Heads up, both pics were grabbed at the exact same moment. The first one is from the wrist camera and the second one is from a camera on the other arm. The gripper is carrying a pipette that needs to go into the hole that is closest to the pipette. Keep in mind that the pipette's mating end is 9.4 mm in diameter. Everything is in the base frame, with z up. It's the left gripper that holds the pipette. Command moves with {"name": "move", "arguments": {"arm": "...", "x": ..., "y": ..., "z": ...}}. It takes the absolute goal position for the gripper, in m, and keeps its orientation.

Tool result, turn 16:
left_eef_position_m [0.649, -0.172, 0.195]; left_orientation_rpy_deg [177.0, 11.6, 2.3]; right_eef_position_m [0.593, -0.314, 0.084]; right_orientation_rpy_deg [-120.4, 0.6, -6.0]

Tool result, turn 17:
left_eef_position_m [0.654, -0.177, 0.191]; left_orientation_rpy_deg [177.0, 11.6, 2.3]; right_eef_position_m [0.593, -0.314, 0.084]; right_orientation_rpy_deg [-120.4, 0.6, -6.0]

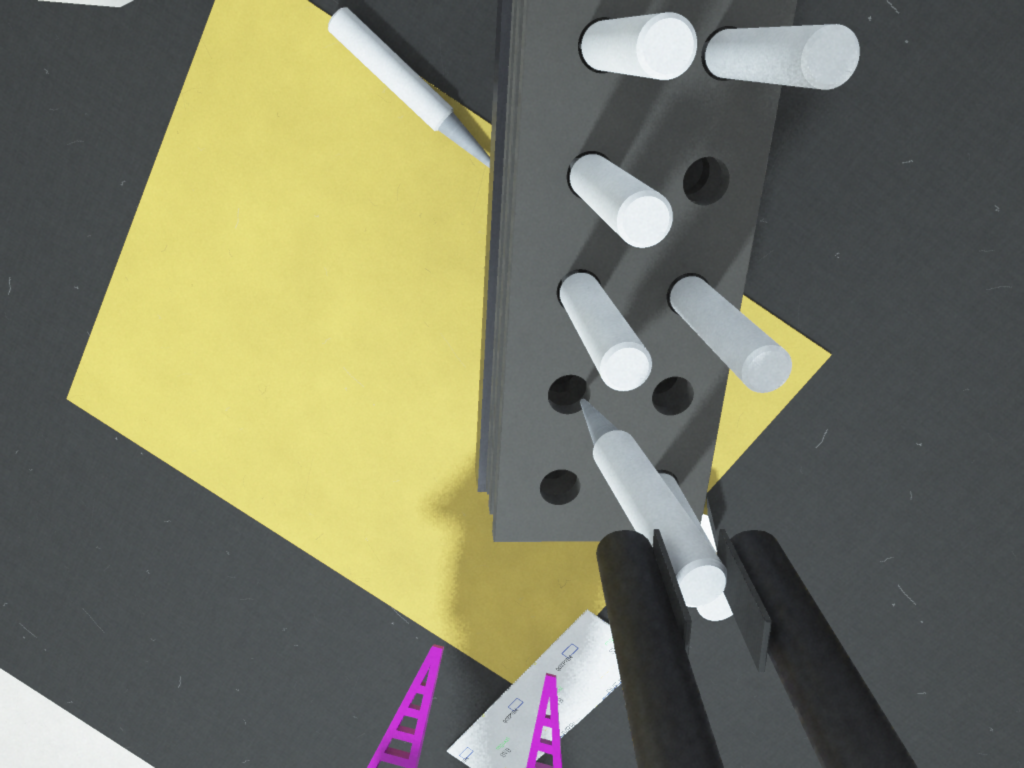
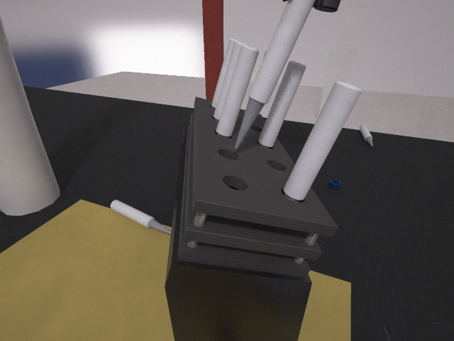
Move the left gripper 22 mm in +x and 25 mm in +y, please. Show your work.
Now at [0.654, -0.177, 0.191]
Move by [0.022, 0.025, 0.000]
x: 0.654 + 0.022 = 0.676
y: -0.177 + 0.025 = -0.152
z: 0.191 + 0.000 = 0.191
So: {"name": "move", "arguments": {"arm": "left", "x": 0.676, "y": -0.152, "z": 0.191}}
